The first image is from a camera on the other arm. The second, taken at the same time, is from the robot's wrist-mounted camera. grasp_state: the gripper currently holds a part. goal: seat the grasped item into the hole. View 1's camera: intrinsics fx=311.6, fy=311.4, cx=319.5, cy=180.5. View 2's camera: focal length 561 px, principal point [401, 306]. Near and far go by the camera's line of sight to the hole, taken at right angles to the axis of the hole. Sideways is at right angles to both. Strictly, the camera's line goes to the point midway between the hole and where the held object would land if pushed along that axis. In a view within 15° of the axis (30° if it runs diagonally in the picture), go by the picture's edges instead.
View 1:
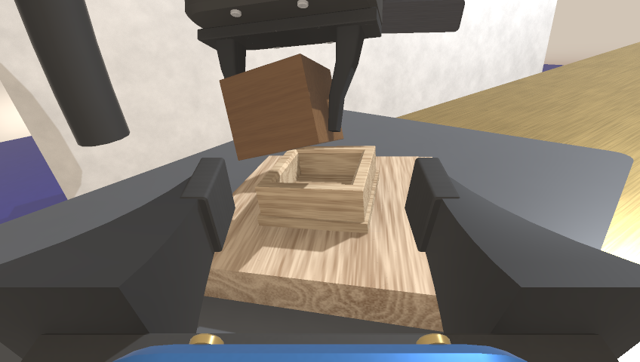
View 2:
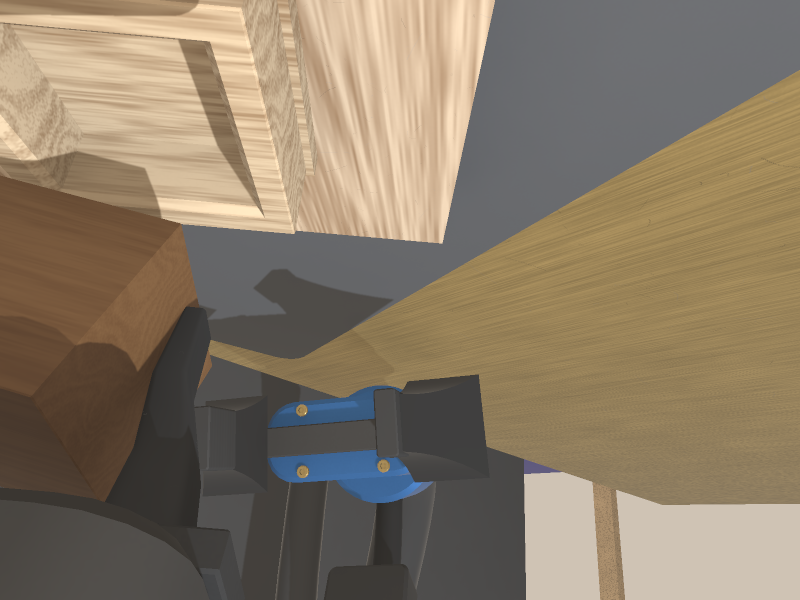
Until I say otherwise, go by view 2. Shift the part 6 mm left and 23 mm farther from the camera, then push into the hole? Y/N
No. That move goes the wrong way. Tilt the part's back end 19.3° right and 10.4° farther from the camera, pivoting on its leading end. Shift the part 6 mm left and 23 mm closer to the camera. Then slide it straight in.
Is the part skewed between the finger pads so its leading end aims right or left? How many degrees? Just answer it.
right, 11.5°
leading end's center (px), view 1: [295, 149]
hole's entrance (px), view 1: [320, 164]
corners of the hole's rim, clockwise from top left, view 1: [297, 150], [361, 150], [350, 182], [273, 180]
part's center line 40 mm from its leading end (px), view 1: [279, 75]
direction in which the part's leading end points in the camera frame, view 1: [0.21, 0.97, 0.11]
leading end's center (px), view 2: [104, 277]
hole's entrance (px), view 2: [116, 136]
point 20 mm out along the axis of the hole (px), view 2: [85, 221]
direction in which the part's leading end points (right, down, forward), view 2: [0.25, -0.69, 0.68]
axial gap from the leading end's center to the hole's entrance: 20 mm
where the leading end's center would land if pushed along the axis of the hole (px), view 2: [130, 201]
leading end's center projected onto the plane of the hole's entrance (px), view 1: [300, 181]
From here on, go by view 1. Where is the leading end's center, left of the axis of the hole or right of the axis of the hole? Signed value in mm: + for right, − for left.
-14
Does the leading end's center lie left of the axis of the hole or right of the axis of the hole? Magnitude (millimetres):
left, 14 mm
